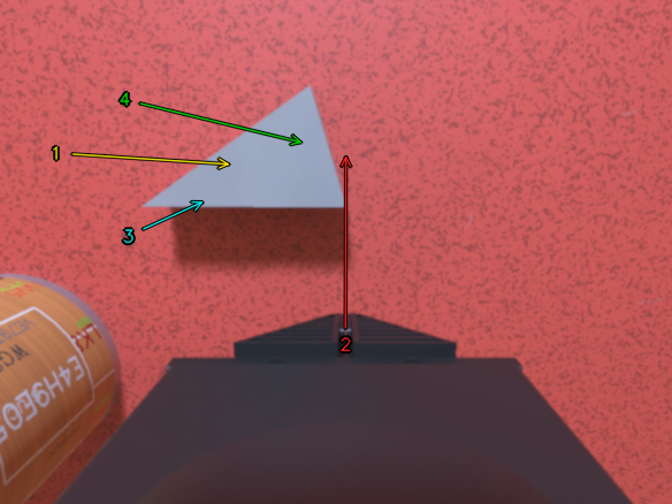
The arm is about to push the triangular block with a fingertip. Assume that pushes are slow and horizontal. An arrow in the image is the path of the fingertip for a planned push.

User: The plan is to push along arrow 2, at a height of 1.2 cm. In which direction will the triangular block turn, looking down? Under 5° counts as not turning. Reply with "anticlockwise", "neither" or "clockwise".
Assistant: anticlockwise
